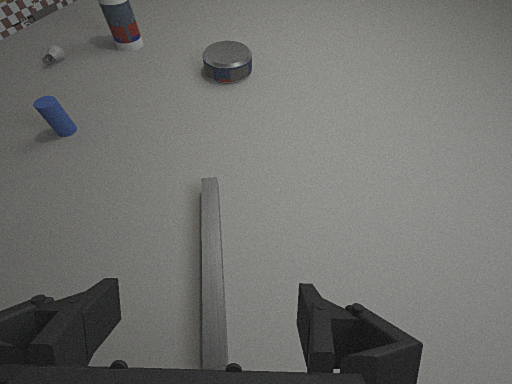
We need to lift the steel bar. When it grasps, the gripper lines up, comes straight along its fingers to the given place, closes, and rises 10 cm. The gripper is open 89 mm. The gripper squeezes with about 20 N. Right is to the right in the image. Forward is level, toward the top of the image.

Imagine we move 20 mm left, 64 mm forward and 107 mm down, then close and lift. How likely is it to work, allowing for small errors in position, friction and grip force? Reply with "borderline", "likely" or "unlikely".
likely

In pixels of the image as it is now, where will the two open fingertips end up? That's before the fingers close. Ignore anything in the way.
(165, 253) and (255, 256)

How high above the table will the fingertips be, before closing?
16 mm

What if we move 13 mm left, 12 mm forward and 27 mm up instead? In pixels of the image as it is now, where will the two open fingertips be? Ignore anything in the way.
(72, 258) and (275, 263)

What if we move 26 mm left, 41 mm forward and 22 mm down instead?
(113, 240) and (248, 244)

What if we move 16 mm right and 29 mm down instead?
(167, 309) and (317, 314)

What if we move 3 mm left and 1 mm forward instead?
(113, 297) and (290, 302)
